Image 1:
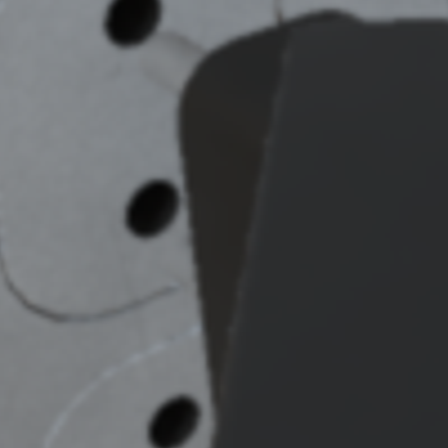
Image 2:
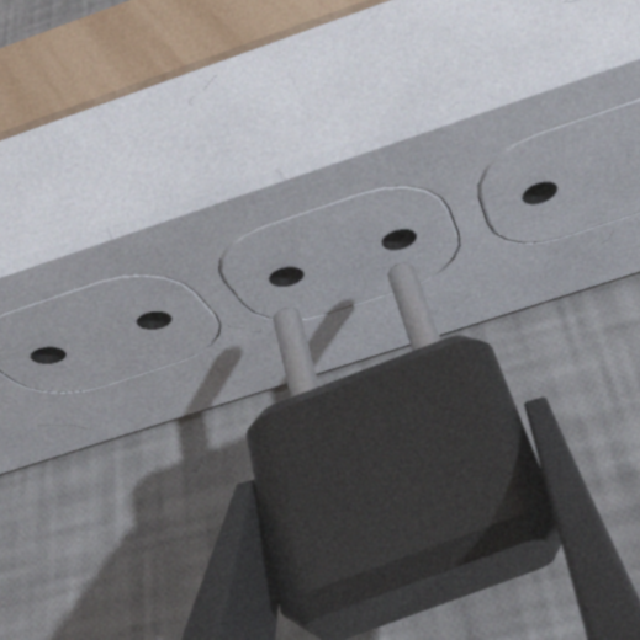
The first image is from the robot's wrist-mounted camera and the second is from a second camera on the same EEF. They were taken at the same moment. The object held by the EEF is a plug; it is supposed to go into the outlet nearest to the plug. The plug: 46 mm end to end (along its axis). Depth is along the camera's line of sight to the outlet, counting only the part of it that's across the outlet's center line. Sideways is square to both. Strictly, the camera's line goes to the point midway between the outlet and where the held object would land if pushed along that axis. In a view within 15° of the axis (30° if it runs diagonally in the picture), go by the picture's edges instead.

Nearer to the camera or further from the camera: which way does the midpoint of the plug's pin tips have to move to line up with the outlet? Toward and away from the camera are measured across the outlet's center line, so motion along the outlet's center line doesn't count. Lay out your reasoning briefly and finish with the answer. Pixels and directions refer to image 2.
Image 2: tip at (342,291), outlet at (342,258)
Image 1: tip at (172,156), outlet at (143,114)
Let g be the gap along the axis, d the offset away from image 2's camera, and s the offset to the right in image 2
s ≈ -1.1 mm
In image 2 it looks 5.0 mm out along the axis: 0.84 g + 0.55 d = 5.0
In image 1 it looks 1.2 mm across the axis (down is positive): -0.65 d - 0.76 s = 1.2
Solving: g = 6.3 mm, d = -0.6 mm
Answer: Further
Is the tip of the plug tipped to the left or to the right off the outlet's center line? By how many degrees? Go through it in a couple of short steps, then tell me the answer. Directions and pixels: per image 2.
Tip at (342,291)
30 mm back along its center line: (395,471)
If it were straight, that would be at (383,477)
The difference has a component of 13.6 px to the right
At about 7.41 px/mm, that's 13.6 / 7.41 = 1.8 mm
Its back end leans asin(1.8 / 30) = 3° that way, so its tip points to the left
Answer: Left, 3°
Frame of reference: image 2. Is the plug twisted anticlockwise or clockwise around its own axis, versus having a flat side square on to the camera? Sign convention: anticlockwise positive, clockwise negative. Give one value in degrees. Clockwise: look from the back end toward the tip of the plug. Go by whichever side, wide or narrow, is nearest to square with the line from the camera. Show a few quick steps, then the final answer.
Across its tip, its midline runs from (273,318) to (412,264)
Square to the camera, that would run from (270,313) to (414,270)
So it's rolled about 8° anticlockwise
Answer: 8
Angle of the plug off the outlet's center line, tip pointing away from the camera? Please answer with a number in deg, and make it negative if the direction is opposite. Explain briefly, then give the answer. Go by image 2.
Tip at (342,291)
30 mm back along its center line: (395,471)
If it were straight, that would be at (383,477)
The difference has a component of 2.4 px nearer to the camera
At about 2.71 px/mm, that's 2.4 / 2.71 = 0.9 mm
Its back end leans asin(0.9 / 30) = 2° that way, so its tip points further from the camera
Answer: 2
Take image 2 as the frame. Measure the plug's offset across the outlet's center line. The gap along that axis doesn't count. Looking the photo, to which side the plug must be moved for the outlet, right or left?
Right
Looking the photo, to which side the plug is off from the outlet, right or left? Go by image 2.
Left
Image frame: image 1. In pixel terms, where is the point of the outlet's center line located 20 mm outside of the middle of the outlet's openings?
(266,211)
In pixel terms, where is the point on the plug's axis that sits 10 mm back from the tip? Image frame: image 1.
(232,199)
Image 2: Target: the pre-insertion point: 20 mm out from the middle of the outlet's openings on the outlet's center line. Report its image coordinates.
(367,370)
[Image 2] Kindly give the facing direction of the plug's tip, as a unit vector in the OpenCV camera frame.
[-0.25, -0.75, 0.62]
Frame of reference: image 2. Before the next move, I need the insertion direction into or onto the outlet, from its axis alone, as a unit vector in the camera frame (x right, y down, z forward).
[-0.19, -0.78, 0.60]
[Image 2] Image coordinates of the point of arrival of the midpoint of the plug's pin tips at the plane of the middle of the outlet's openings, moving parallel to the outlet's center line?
(335,257)
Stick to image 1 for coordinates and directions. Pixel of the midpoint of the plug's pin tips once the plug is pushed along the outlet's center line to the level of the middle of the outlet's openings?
(135,127)
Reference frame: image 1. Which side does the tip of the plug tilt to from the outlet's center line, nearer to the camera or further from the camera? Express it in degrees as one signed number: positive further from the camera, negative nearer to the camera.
4
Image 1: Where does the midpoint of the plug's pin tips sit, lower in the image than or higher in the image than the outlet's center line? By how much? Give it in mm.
Lower, 1.2 mm
